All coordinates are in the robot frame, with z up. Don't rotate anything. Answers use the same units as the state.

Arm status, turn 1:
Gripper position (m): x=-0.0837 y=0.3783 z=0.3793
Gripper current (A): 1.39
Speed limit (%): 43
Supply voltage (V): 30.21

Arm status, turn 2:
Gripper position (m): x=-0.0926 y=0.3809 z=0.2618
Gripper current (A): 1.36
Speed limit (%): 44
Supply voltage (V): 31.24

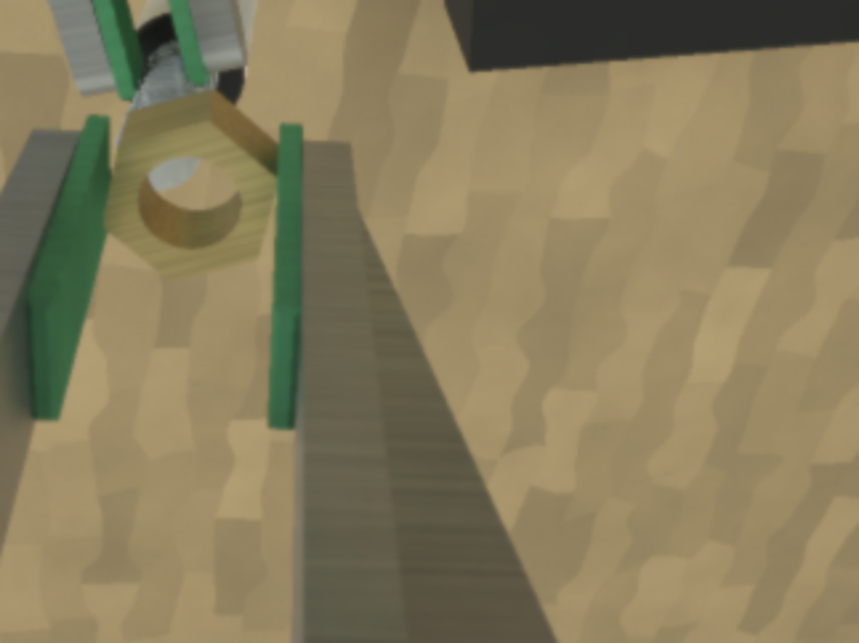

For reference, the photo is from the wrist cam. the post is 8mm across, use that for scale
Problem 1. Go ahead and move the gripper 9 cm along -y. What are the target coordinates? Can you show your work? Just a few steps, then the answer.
Now at x=-0.0926 y=0.3809 z=0.2618
Move by x=0.0000 y=-0.0900 z=0.0000
x: -0.0926 + 0.0000 = -0.0926
y: 0.3809 - 0.0900 = 0.2909
z: 0.2618 + 0.0000 = 0.2618
=> x=-0.0926 y=0.2909 z=0.2618
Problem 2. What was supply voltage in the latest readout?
31.24 V
